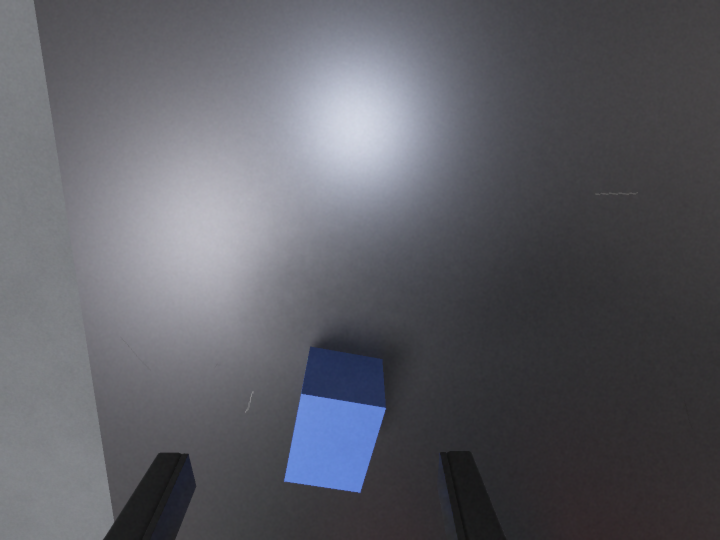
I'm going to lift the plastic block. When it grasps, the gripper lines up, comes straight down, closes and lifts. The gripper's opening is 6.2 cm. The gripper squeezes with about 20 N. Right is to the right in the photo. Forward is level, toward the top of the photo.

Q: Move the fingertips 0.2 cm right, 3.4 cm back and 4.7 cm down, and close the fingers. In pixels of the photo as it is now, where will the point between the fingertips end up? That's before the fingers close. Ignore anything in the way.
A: [335, 430]

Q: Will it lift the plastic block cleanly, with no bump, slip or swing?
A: Yes.

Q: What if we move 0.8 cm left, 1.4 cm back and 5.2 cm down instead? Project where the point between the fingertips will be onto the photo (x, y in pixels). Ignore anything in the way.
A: [310, 381]

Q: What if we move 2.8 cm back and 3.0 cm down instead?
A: [327, 454]

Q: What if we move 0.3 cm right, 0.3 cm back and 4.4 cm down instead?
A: [336, 368]

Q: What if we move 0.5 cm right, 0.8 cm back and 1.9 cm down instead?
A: [340, 436]

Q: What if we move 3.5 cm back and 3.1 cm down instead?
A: [328, 467]

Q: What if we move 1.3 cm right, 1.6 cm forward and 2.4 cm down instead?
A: [366, 359]
